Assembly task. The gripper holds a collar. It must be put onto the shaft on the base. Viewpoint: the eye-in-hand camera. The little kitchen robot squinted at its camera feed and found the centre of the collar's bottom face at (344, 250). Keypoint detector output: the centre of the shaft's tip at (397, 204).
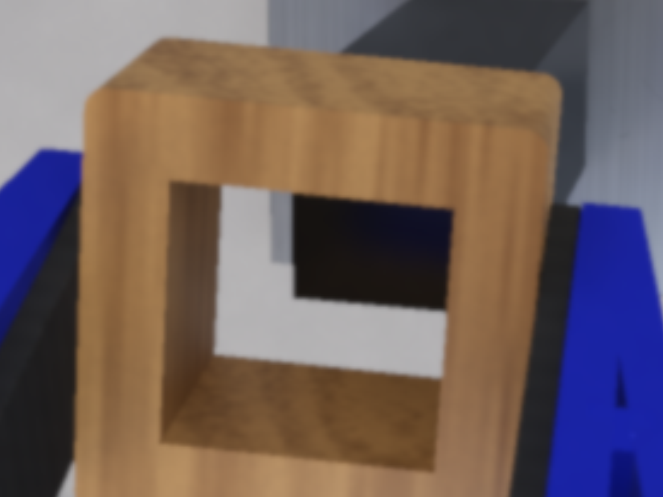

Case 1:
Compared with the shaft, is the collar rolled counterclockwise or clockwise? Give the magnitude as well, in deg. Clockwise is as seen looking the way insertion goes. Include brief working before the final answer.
Across its leading end, its midline runs from (143, 230) to (546, 271)
Matched to the shaft, that would run from (143, 242) to (546, 258)
So it's rolled about 4° clockwise
=> Clockwise, 4°
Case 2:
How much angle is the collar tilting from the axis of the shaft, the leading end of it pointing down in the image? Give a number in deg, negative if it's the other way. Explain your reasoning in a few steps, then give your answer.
Leading end at (344, 250)
10 mm back along its center line: (318, 301)
If it were straight, that would be at (301, 299)
The difference has a component of 1.0 px down in the image
At about 13.6 px/mm, that's 1.0 / 13.6 = 0.1 mm
Its rear end leans asin(0.1 / 10) = 1° that way, so its leading end points up in the image
=> -1
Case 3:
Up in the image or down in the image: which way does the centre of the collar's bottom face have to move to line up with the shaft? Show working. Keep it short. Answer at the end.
Leading end at (344, 250), shaft at (397, 204)
Gap along the axis ≈ 4.4 mm
Pushed straight on, it lands at (360, 231)
Its miss has a component of 29.3 px down in the image
Scale that way ≈ 12.36 px/mm
Offset = 29.3 / 12.36 = 2.4 mm
=> Up
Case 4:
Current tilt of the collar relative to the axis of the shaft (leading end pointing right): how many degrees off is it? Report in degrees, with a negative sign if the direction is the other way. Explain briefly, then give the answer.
Leading end at (344, 250)
10 mm back along its center line: (318, 301)
If it were straight, that would be at (301, 299)
The difference has a component of 16.1 px right
At about 13.86 px/mm, that's 16.1 / 13.86 = 1.2 mm
Its rear end leans asin(1.2 / 10) = 7° that way, so its leading end points left
=> -7
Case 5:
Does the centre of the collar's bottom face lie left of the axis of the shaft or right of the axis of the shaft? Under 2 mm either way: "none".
Left
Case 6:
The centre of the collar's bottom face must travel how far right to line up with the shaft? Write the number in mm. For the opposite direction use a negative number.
3.0
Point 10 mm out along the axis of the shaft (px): (360, 247)
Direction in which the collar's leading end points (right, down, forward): [0.06, -0.22, 0.97]
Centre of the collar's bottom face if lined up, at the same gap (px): (381, 222)
